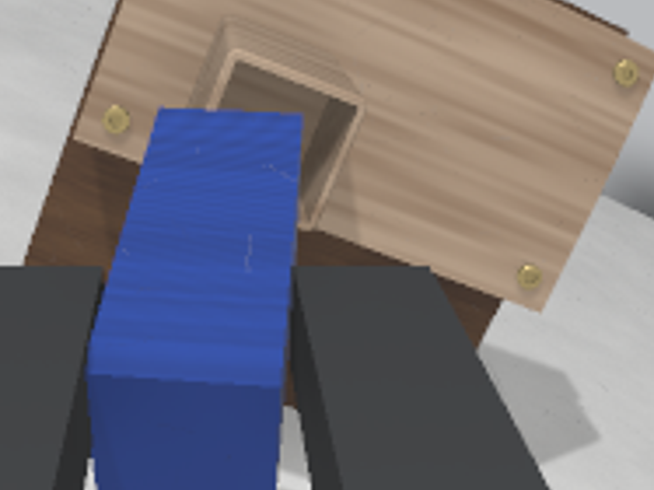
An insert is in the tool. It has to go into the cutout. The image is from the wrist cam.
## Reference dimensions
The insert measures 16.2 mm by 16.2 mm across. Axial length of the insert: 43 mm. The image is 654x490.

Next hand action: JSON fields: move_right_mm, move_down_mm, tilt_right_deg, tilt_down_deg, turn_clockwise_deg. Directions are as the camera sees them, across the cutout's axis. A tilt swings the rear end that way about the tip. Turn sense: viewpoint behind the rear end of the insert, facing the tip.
{"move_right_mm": 5.7, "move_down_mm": -0.5, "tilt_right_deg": 7, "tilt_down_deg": -17, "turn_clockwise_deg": 21}
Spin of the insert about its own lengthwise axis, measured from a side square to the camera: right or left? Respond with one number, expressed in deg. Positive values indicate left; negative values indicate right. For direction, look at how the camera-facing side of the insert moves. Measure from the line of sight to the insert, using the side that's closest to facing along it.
8.2
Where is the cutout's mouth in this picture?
(273, 143)
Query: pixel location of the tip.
(230, 171)
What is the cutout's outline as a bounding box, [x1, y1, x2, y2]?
[188, 58, 359, 224]
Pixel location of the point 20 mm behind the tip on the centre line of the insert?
(211, 278)
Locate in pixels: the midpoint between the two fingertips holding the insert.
(198, 308)
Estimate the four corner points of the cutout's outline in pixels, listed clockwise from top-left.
(236, 58), (359, 106), (308, 224), (188, 179)
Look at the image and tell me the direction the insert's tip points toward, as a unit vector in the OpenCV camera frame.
[0.12, -0.60, 0.79]
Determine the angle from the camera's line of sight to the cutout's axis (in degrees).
14.7
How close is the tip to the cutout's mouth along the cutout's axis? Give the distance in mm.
Unclear when looking along the axis: roughly 7 to 21 mm. A look from the side would settle it.
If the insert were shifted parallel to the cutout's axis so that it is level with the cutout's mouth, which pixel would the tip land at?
(227, 146)
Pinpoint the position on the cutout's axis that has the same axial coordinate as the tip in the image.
(280, 167)
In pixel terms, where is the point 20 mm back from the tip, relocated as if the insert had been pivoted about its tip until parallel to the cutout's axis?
(236, 226)
